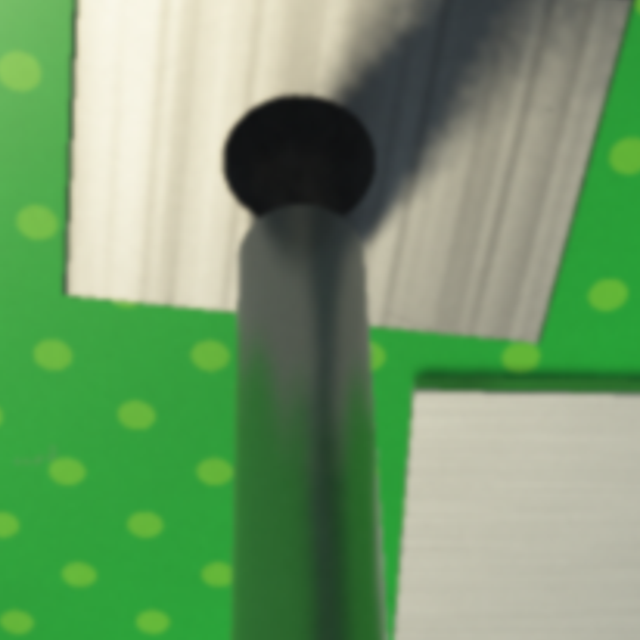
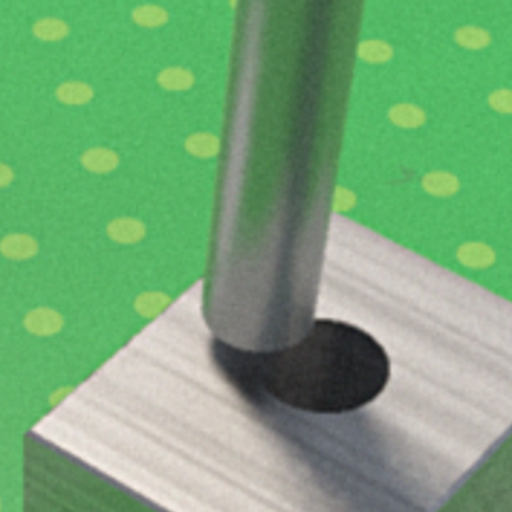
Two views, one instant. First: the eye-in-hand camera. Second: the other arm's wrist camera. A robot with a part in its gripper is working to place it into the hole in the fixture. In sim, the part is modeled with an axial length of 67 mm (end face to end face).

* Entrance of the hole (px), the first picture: [298, 163]
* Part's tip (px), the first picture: [301, 260]
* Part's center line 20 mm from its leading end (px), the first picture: [305, 438]
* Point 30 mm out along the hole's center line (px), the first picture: [303, 450]
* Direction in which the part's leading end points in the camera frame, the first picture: [-0.04, -0.74, 0.67]
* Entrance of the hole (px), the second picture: [322, 364]
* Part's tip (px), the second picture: [257, 310]
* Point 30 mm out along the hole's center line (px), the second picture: [356, 66]
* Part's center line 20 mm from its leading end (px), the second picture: [284, 118]
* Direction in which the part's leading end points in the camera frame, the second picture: [-0.05, 0.66, 0.75]
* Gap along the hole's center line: 0.0031 m
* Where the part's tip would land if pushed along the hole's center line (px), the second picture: [255, 338]
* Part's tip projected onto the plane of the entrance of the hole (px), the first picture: [301, 234]
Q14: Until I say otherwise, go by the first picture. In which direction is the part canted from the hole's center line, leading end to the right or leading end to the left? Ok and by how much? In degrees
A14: 0°
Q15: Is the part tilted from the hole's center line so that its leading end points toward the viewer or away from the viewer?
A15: Away
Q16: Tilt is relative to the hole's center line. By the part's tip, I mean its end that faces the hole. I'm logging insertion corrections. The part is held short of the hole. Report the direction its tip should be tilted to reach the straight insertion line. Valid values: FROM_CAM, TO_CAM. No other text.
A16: TO_CAM
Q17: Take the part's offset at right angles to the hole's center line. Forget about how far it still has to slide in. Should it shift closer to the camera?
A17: Yes
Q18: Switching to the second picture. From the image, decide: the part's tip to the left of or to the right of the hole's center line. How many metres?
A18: 0.0056 m left
